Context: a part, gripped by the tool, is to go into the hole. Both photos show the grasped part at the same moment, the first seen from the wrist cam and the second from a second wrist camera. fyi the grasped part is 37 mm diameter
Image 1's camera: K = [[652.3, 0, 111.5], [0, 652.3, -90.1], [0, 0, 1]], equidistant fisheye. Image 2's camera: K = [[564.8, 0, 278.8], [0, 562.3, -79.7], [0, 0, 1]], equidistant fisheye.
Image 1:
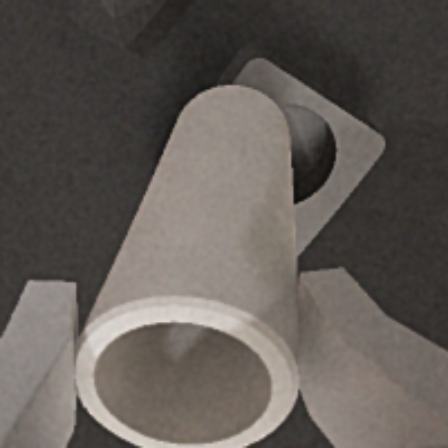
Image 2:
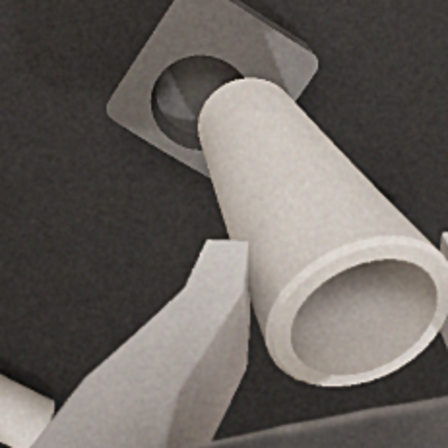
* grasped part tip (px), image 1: (231, 140)
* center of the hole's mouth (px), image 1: (281, 157)
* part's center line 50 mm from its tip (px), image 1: (218, 211)
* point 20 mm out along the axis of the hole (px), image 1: (290, 181)
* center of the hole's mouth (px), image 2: (201, 104)
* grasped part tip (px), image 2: (248, 126)
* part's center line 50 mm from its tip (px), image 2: (281, 182)
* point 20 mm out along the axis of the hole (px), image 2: (199, 122)
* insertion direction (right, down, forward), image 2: [-0.10, 0.01, 0.99]
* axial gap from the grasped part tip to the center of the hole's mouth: 3.6 mm
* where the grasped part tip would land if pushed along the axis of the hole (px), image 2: (248, 122)
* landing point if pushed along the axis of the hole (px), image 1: (230, 136)

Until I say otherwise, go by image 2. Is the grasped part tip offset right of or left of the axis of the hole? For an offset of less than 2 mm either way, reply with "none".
right

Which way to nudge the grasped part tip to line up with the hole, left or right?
left

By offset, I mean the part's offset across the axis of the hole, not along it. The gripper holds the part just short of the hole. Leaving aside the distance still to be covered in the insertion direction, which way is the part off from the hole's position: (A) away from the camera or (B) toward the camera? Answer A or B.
A

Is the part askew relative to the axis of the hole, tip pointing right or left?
left

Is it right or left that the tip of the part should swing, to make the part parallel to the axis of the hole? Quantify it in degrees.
right, 7°

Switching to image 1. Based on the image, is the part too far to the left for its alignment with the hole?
Yes

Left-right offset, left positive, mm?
13.8 mm
